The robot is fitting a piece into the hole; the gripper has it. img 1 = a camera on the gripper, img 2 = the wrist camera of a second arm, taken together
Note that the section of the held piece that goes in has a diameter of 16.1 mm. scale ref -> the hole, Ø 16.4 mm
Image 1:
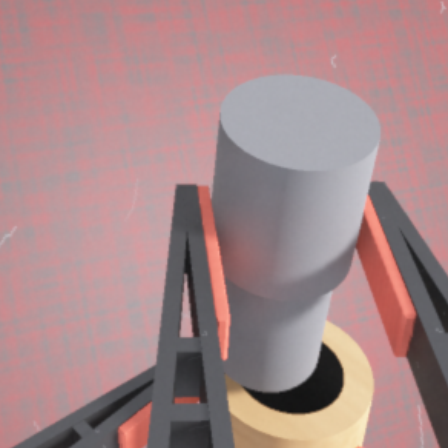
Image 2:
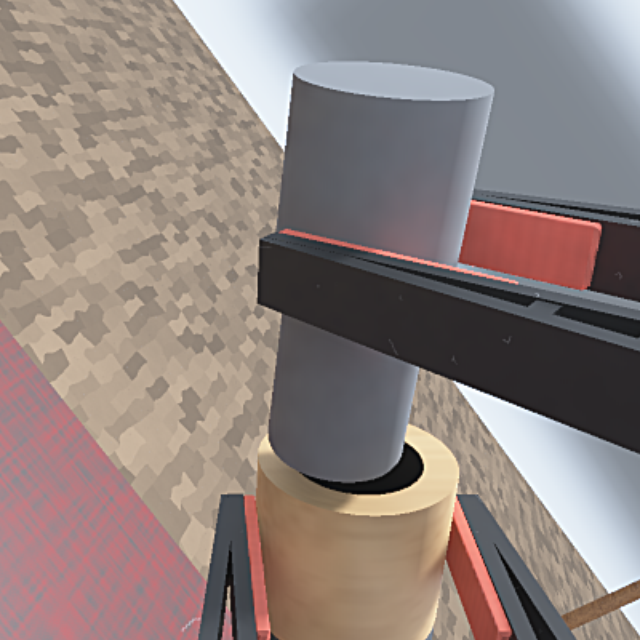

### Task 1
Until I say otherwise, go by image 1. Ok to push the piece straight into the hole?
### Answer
No. Swing the piece's back end 3° to the far side, pivoting on its tip. Shift the piece 4 mm right. Then push it straight in.
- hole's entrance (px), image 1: [289, 369]
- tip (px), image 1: [262, 348]
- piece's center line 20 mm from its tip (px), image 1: [278, 252]
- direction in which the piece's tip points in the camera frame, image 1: [-0.01, 0.83, 0.56]
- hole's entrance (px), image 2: [356, 458]
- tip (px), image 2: [333, 446]
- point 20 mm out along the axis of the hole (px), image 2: [372, 310]
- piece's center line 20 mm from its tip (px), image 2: [357, 293]
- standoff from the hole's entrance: 3 mm
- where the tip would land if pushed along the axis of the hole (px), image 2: [331, 468]
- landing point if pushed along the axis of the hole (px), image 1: [261, 363]

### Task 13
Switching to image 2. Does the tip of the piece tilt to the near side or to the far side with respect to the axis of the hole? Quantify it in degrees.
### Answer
1° to the far side
